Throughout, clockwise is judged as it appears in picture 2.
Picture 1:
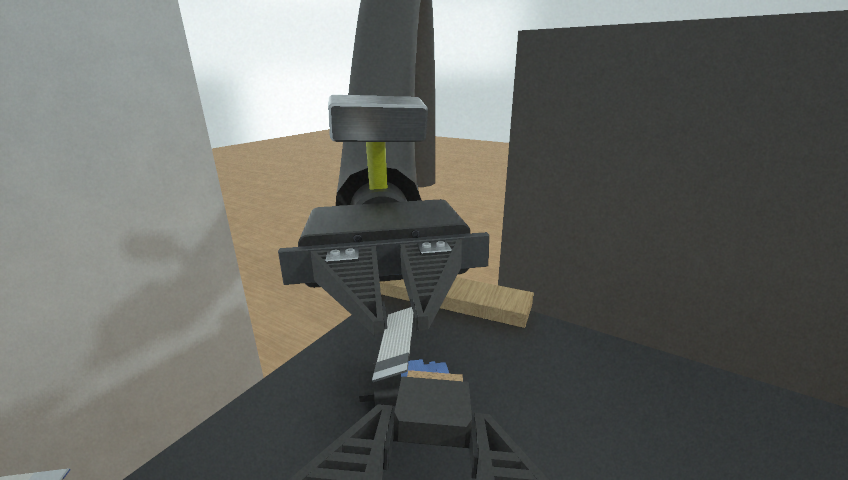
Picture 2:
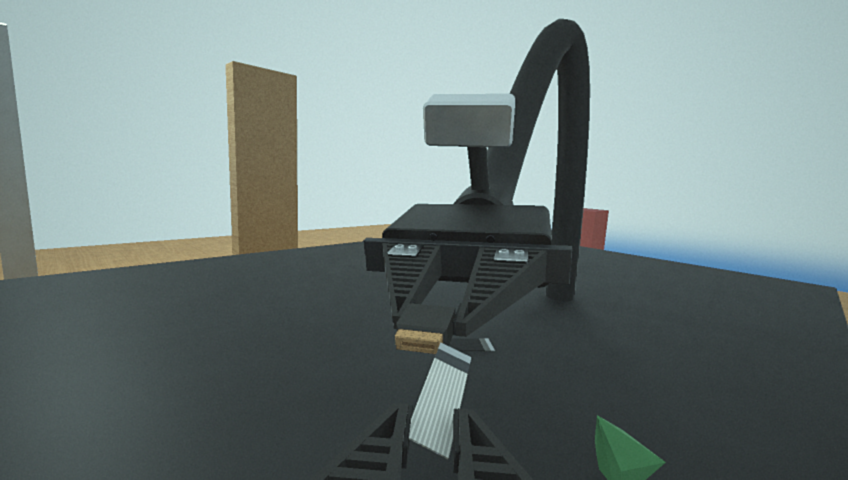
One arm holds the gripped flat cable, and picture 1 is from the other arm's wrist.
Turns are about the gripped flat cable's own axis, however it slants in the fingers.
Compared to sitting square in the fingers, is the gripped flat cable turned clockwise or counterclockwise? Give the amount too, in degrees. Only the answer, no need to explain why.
clockwise, 19 degrees
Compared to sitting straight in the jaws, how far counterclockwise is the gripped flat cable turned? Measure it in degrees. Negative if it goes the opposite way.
-19
